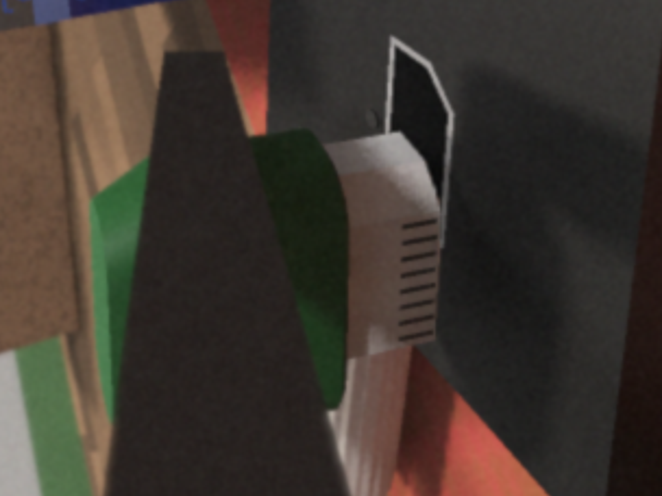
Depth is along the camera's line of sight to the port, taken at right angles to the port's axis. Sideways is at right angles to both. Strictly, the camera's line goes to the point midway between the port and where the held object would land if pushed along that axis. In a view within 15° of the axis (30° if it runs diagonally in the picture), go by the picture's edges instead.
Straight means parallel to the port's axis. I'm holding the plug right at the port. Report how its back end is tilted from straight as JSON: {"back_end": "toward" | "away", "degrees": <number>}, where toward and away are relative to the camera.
{"back_end": "away", "degrees": 9}
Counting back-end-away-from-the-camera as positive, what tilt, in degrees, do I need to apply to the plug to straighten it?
-9 degrees
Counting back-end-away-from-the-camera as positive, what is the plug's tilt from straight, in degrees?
9 degrees
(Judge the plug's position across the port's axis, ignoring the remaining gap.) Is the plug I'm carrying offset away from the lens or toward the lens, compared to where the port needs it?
It's offset toward the lens.
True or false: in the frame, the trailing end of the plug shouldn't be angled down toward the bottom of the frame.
False
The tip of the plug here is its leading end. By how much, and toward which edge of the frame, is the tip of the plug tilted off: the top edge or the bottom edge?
5° toward the bottom edge
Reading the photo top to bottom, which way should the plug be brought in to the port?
Toward the top
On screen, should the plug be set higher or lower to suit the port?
higher
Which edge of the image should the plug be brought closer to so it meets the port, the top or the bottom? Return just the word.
top
